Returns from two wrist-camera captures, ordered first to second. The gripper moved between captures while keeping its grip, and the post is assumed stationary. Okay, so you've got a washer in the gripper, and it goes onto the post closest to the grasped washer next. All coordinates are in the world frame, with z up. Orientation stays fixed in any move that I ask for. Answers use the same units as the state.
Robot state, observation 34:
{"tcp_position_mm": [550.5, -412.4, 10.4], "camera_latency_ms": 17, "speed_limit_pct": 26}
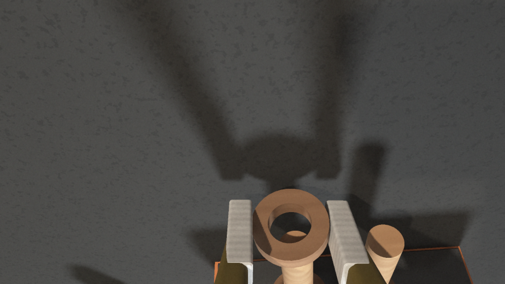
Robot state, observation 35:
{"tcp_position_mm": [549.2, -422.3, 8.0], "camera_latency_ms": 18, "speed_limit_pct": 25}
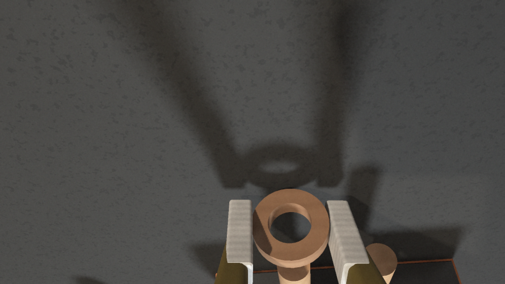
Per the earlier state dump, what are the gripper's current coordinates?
[549.2, -422.3, 8.0]

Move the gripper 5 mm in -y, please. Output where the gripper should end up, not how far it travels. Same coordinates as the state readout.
[549.2, -427.3, 8.0]
